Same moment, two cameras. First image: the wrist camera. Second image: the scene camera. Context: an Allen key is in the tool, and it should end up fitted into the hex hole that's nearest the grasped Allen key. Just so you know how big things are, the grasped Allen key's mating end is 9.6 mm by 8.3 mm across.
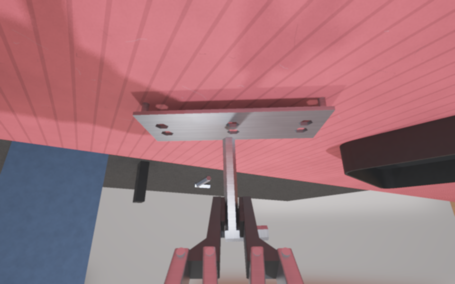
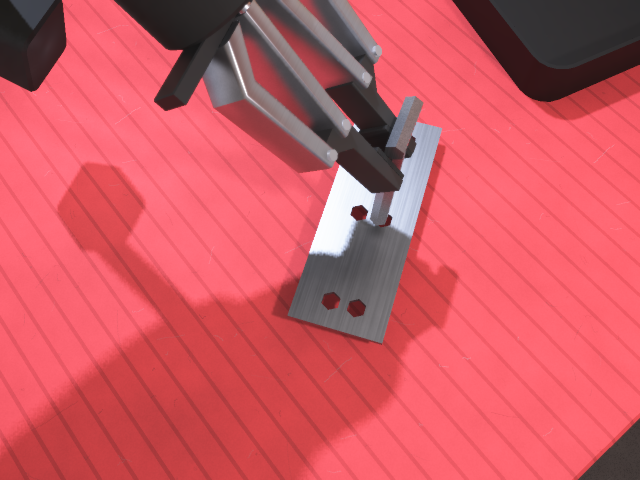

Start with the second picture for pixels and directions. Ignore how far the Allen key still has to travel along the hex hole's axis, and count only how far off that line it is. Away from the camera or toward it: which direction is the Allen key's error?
Toward the camera.

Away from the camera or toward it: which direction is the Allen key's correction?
Away from the camera.

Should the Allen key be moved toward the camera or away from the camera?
away from the camera

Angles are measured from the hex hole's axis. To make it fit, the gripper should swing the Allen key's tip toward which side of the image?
Right

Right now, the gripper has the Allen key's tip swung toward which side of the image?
Left

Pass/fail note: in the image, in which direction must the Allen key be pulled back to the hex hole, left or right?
Right

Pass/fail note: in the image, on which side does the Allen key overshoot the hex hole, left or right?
Left

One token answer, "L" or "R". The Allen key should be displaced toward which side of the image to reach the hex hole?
R
